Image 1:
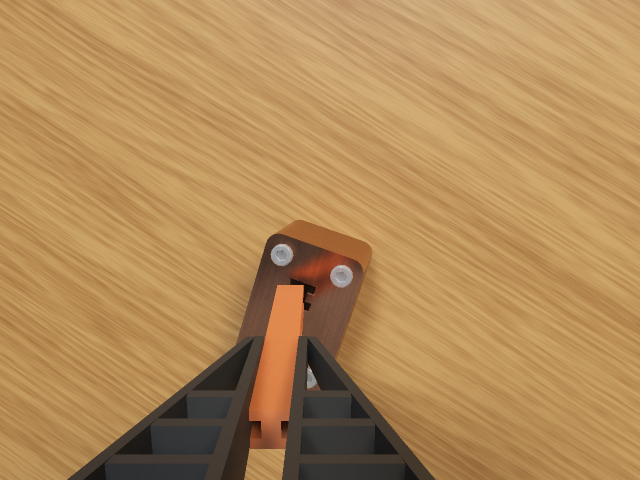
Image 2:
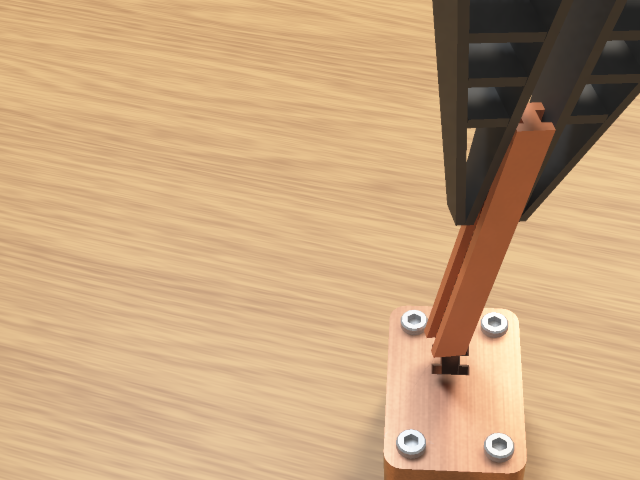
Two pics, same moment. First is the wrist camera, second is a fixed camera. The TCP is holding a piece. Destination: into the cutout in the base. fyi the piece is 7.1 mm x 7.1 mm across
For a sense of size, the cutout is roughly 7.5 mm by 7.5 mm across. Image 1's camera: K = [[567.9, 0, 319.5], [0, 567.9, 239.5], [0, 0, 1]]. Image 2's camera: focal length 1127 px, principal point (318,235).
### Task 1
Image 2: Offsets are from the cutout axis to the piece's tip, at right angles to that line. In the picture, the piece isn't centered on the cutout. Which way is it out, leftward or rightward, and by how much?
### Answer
Leftward, 1.5 mm
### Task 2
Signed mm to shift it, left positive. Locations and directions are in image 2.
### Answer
-1.5 mm
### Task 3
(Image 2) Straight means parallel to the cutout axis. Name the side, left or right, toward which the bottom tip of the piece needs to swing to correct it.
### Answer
right
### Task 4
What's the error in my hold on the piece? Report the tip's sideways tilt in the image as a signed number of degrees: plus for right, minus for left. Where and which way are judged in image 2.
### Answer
-11°
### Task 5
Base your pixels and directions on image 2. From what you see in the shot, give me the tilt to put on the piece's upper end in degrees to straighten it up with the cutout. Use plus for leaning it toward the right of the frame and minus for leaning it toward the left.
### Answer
-11°
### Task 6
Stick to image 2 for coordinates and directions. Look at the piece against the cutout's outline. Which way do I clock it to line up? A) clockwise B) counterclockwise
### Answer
A
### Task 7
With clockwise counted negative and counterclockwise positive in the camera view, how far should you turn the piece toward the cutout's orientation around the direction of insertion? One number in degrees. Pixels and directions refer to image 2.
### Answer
-17°
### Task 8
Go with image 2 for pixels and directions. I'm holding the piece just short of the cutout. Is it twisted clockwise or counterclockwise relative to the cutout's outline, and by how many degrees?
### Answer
Counterclockwise, 17 degrees.
